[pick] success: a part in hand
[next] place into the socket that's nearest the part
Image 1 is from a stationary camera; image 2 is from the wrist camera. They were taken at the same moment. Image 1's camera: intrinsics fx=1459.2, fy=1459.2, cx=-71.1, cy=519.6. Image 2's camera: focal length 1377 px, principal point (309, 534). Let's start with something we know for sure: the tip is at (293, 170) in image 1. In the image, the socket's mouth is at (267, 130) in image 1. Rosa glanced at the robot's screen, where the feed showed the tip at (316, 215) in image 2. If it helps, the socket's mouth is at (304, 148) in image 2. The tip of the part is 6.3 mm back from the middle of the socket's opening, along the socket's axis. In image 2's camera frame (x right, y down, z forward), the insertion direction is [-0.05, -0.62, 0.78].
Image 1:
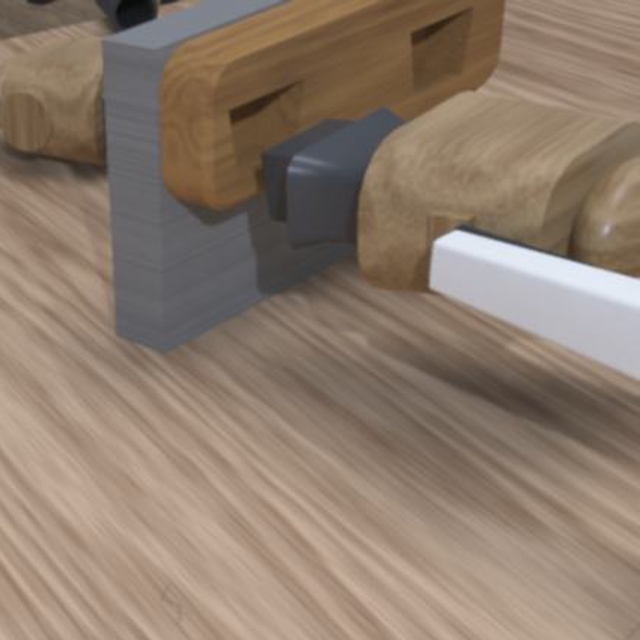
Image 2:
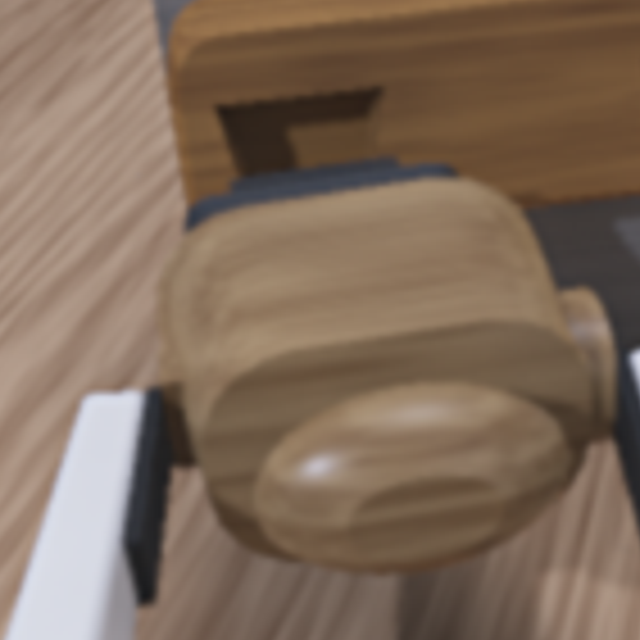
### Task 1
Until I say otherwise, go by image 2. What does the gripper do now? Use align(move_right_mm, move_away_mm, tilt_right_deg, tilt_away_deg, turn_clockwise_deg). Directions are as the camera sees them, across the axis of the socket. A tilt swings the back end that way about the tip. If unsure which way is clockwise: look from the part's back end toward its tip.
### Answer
align(-0.5, -7.6, -5, 3, 0)
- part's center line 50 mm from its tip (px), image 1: (524, 203)
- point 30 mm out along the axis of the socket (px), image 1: (389, 157)
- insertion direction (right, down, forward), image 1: [-0.63, -0.36, 0.69]
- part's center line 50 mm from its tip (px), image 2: (378, 386)
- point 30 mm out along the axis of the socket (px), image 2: (316, 244)
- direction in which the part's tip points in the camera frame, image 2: [-0.14, -0.58, 0.81]
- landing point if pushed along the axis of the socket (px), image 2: (313, 196)
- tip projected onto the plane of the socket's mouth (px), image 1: (268, 164)
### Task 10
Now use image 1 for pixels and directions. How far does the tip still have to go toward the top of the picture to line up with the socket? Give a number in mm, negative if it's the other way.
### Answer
+6.6
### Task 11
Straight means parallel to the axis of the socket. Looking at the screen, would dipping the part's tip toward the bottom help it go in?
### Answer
No
